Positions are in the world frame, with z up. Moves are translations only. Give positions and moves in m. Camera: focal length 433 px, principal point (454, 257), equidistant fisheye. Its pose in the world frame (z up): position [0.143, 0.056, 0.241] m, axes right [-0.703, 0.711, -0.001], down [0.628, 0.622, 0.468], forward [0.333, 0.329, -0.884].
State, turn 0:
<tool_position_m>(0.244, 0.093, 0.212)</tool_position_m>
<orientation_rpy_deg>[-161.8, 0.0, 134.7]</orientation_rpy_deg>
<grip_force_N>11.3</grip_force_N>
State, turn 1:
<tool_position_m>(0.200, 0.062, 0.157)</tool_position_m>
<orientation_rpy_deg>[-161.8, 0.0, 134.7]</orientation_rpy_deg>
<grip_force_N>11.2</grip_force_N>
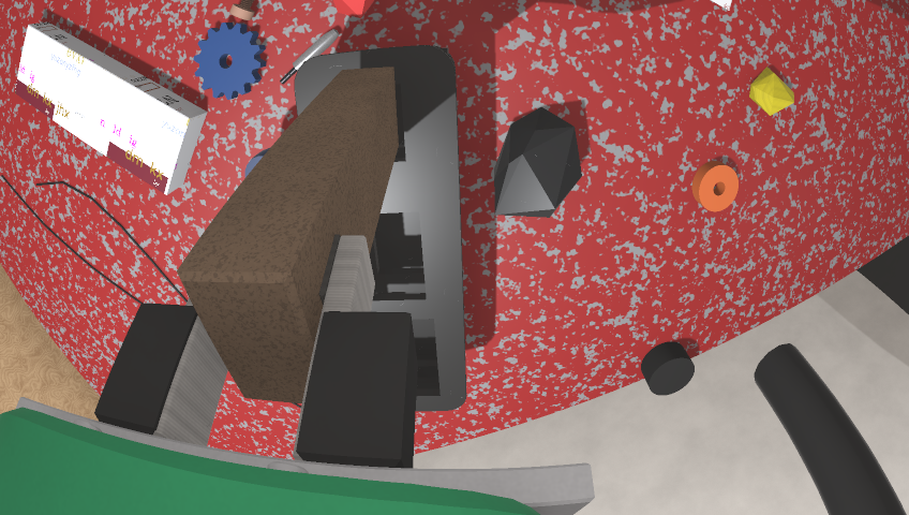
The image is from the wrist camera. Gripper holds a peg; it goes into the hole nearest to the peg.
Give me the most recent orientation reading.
[-161.8, 0.0, 134.7]

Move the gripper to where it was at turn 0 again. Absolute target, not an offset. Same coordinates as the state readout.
(0.244, 0.093, 0.212)

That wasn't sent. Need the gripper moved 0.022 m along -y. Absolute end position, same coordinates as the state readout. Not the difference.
(0.200, 0.040, 0.157)
